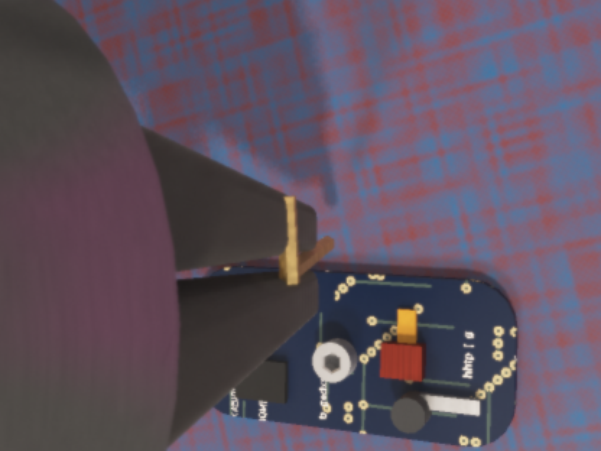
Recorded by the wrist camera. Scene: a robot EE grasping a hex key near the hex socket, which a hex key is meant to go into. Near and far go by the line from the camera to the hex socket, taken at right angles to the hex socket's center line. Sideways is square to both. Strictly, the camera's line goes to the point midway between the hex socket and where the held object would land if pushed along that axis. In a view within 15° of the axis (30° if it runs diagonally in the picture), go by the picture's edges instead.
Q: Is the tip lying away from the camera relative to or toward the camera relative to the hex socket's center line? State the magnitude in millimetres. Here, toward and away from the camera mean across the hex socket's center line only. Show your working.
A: Tip at (327, 243), hex socket at (331, 362)
Gap along the axis ≈ 3.5 mm
Pushed straight in, it lands at (333, 242)
Its miss has a component of 47.2 px toward the camera
Scale that way ≈ 5.03 px/mm
Offset = 47.2 / 5.03 = 9.4 mm
Answer: Toward, 9.4 mm
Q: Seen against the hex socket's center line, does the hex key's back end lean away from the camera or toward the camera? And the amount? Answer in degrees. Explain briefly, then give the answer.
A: If it were straight, the hex key would be seen about 19° from end-on
It's seen about 13° from end-on
Its back end leans 19 - 13 = 6° toward the camera, so its tip points away from the camera
Answer: Toward, 6°
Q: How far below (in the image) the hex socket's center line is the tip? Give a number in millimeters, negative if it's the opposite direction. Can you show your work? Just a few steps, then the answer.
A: Tip at (327, 243), hex socket at (331, 362)
Gap along the axis ≈ 3.5 mm
Pushed straight in, it lands at (333, 242)
Its miss has a component of 110.8 px up in the image
Scale that way ≈ 5.41 px/mm
Offset = 110.8 / 5.41 = 20.5 mm
Answer: -20.5
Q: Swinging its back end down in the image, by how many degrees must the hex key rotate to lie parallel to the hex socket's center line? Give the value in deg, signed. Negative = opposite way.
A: -7
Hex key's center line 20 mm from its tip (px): (305, 260)
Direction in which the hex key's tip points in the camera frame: [0.24, -0.07, 0.97]
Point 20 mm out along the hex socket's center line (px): (292, 385)
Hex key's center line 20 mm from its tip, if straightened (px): (287, 251)
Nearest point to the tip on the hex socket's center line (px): (325, 366)
